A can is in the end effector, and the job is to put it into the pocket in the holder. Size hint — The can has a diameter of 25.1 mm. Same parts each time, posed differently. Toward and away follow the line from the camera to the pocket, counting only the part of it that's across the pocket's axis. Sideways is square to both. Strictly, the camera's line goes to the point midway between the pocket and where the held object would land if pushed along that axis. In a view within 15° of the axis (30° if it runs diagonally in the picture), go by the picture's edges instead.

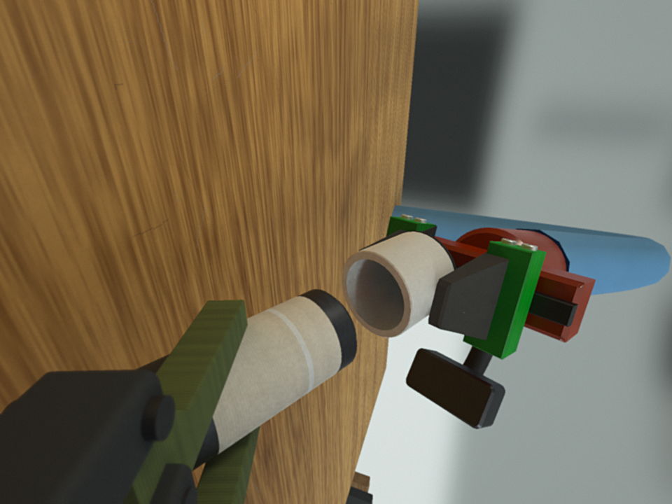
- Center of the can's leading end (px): [331, 325]

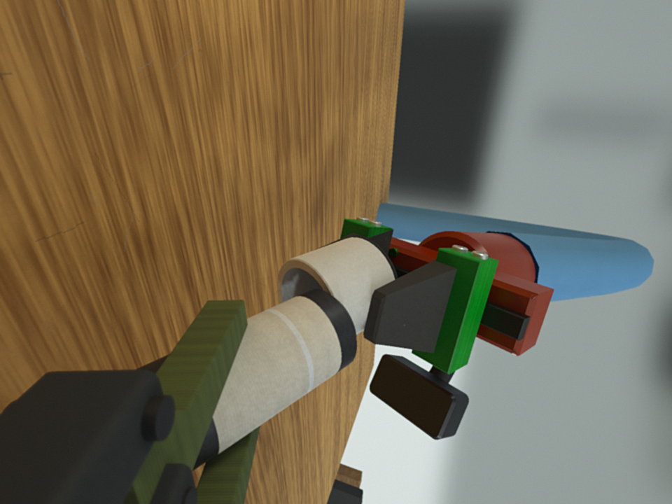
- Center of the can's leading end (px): [331, 325]

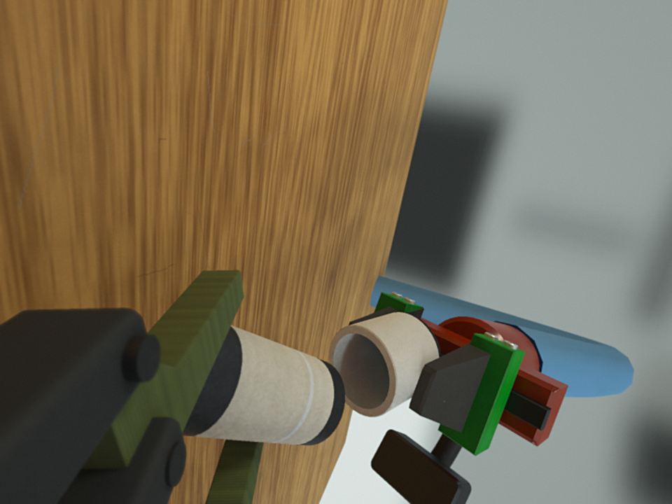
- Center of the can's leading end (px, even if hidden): [315, 401]

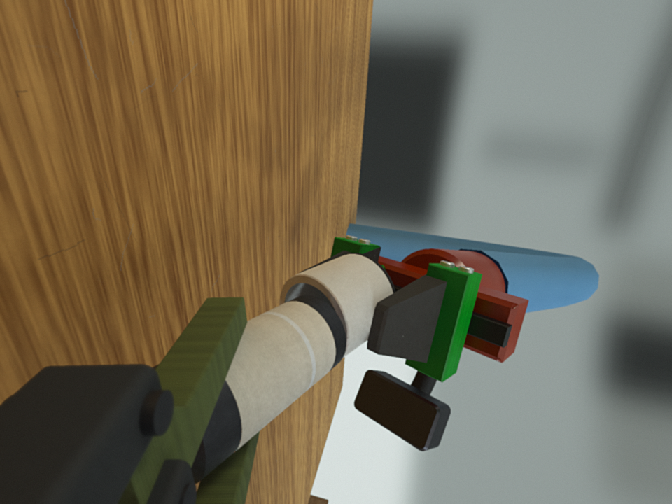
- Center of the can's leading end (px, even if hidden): [317, 330]

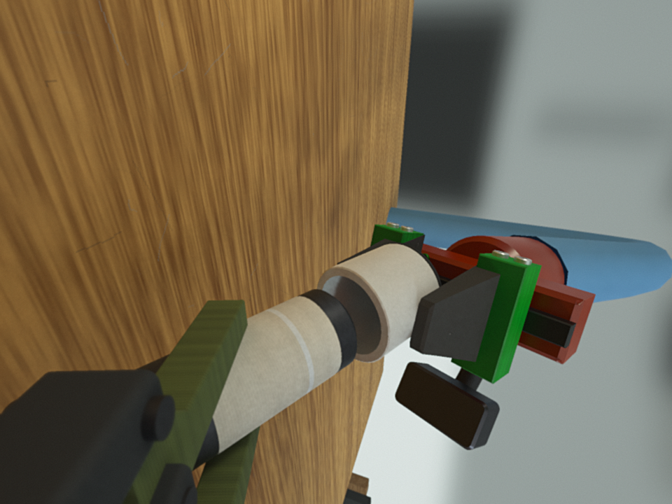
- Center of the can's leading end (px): [331, 325]

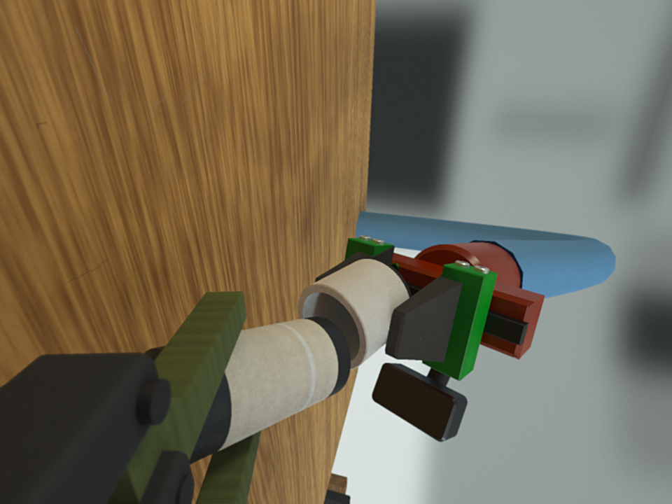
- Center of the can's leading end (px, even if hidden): [323, 354]
